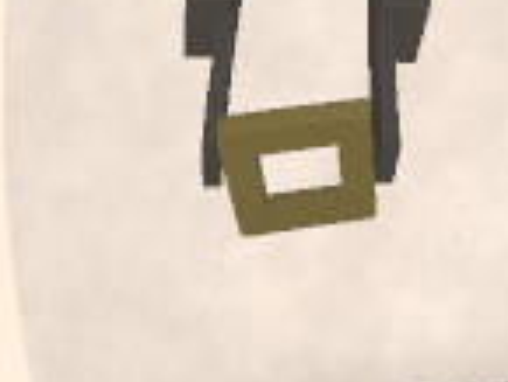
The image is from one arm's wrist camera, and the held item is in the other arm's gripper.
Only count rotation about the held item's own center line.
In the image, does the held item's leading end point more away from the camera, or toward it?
toward
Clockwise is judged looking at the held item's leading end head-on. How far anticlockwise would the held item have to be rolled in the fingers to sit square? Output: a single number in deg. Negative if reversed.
-10
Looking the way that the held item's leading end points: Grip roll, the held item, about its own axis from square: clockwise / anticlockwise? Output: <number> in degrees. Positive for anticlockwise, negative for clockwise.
-10
